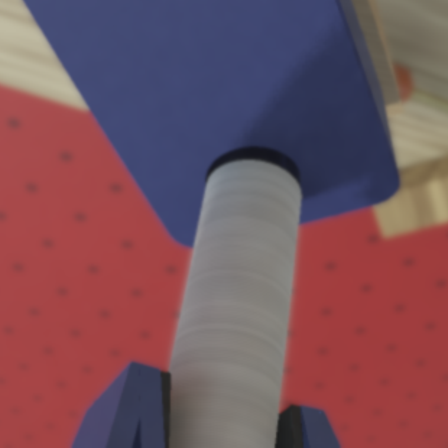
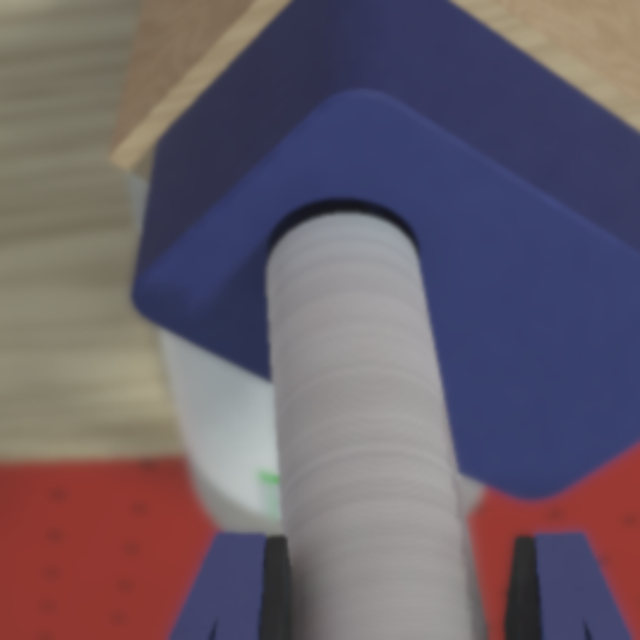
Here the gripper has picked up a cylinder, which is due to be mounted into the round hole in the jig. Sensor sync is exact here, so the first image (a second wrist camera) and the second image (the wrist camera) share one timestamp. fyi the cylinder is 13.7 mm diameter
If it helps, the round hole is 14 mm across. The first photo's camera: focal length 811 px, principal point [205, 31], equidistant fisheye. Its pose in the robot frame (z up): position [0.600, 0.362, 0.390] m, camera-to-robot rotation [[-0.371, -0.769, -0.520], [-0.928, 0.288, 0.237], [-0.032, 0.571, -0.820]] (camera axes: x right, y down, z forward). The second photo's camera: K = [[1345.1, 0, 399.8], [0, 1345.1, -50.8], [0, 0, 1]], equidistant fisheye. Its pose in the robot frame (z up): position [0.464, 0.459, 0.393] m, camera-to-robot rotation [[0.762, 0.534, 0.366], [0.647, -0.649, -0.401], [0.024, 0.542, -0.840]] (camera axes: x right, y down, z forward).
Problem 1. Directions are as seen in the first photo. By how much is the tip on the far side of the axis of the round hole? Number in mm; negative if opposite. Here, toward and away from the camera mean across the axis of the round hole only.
0.0
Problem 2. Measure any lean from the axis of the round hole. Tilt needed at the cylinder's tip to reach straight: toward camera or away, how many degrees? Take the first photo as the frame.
Away, 2°
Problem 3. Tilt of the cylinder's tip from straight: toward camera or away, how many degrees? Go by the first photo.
Toward, 2°
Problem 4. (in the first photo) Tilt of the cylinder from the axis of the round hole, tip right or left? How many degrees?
right, 7 deg
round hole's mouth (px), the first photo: [253, 181]
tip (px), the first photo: [253, 193]
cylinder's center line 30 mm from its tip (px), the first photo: [225, 375]
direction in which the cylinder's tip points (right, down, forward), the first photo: [0.15, -0.60, 0.79]
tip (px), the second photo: [342, 272]
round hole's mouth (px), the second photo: [343, 252]
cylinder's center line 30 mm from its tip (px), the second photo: [375, 535]
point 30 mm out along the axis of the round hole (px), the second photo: [340, 528]
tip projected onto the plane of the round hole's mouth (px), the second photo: [342, 252]
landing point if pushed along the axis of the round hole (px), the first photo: [253, 180]
